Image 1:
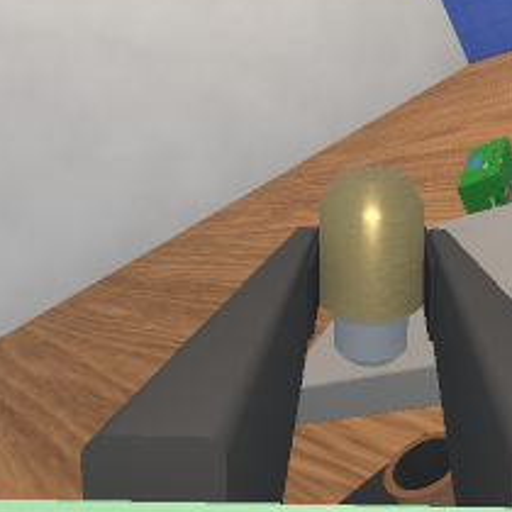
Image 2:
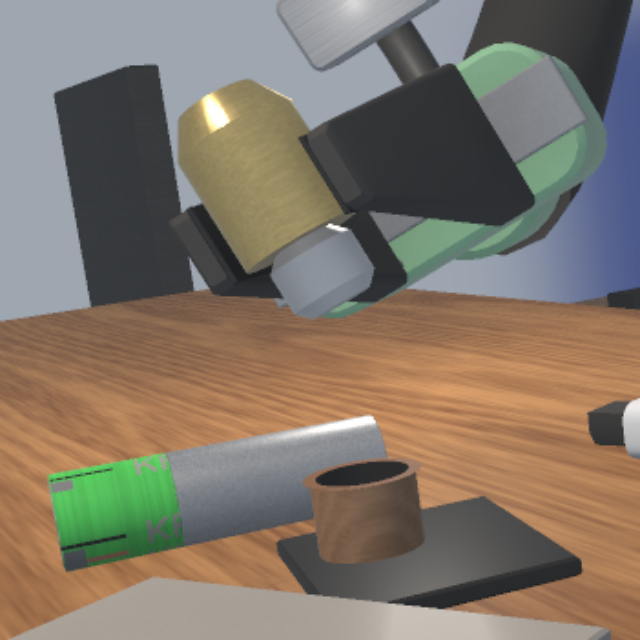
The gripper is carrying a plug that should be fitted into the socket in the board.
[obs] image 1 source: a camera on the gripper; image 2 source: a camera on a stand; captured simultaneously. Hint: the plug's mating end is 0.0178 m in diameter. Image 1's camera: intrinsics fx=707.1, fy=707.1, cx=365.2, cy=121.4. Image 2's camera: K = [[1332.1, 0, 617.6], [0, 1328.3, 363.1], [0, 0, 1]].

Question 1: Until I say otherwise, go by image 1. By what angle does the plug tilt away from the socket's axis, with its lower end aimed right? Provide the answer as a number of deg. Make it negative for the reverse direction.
-24
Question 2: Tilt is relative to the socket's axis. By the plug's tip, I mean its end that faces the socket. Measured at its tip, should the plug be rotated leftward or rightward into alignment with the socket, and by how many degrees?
Rightward, 24°
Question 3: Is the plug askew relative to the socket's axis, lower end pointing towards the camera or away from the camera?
Away
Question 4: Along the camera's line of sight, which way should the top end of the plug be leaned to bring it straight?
Away from the camera
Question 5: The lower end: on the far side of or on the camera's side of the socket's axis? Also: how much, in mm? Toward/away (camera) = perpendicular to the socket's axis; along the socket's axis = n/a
Camera's side, 2.8 mm
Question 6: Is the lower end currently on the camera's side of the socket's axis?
Yes
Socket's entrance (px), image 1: [425, 463]
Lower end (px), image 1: [370, 354]
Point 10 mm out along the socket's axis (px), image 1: [409, 429]
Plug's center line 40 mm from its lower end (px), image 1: [372, 194]
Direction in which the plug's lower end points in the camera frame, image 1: [-0.01, 0.99, 0.16]
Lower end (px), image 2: [342, 302]
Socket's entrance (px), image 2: [362, 473]
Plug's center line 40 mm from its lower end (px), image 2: [230, 123]
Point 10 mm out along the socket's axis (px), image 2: [355, 424]
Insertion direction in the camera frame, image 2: [0.10, 0.98, 0.17]
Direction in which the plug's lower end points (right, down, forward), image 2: [0.51, 0.85, 0.10]
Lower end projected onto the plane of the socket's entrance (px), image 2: [365, 469]
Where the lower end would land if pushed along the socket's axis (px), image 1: [426, 470]
